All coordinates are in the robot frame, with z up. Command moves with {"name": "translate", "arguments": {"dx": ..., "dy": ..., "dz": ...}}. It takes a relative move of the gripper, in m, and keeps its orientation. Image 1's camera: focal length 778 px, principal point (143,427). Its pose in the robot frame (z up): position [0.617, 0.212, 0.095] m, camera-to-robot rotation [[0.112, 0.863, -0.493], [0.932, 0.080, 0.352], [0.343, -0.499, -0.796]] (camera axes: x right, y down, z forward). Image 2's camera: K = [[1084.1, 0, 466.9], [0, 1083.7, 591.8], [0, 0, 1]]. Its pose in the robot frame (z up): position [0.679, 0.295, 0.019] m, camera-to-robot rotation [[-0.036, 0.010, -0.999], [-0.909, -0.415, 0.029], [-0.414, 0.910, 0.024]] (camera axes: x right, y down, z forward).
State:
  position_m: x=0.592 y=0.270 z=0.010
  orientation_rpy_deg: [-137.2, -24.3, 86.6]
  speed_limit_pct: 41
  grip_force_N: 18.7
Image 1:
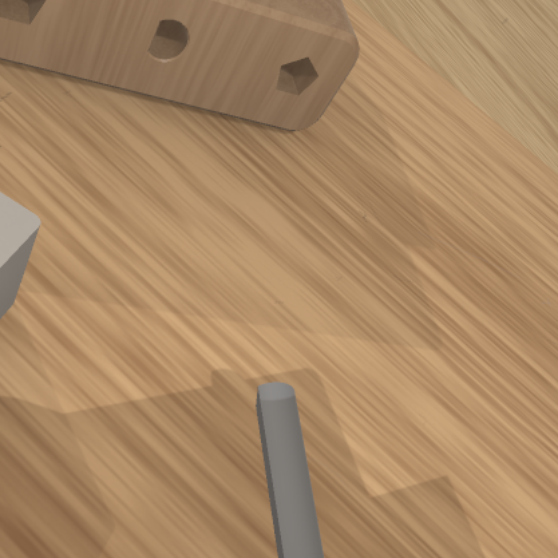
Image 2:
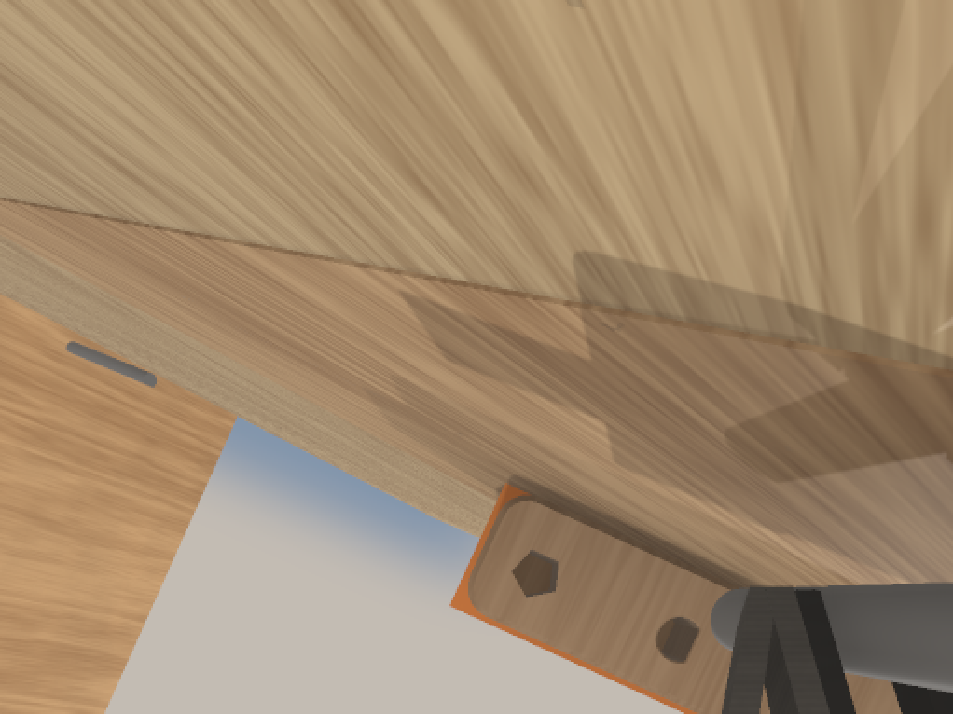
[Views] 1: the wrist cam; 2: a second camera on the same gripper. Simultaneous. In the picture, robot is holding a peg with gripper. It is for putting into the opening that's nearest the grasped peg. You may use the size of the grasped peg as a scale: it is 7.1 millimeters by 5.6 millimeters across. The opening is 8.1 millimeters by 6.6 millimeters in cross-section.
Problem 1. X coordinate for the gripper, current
0.592
